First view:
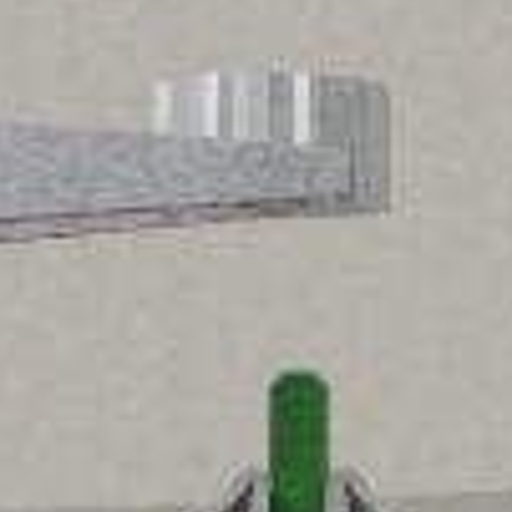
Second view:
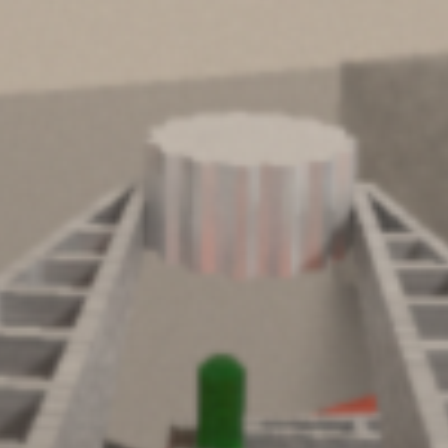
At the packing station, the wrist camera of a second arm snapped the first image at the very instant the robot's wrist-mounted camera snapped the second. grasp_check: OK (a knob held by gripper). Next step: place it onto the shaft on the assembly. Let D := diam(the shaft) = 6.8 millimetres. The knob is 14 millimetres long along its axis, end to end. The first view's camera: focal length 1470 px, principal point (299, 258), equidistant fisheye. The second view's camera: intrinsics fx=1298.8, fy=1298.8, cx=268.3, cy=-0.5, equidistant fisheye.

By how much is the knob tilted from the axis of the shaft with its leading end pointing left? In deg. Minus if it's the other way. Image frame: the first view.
0

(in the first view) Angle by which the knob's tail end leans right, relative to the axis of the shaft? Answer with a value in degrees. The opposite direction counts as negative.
0

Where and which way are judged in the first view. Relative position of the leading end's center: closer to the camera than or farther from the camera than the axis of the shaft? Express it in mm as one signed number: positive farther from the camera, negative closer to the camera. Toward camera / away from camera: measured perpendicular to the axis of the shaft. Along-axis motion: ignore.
-2.9
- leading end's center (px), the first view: (271, 212)
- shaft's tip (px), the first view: (299, 371)
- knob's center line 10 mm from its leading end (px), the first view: (271, 125)
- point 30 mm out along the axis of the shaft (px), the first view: (299, 113)
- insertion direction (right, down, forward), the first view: [0.00, 1.00, -0.02]
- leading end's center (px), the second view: (248, 242)
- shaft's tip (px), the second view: (221, 359)
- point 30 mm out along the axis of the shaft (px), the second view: (226, 149)
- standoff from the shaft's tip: 18.2 mm
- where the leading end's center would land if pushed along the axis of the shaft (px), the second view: (244, 368)
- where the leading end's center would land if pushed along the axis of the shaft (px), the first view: (271, 373)
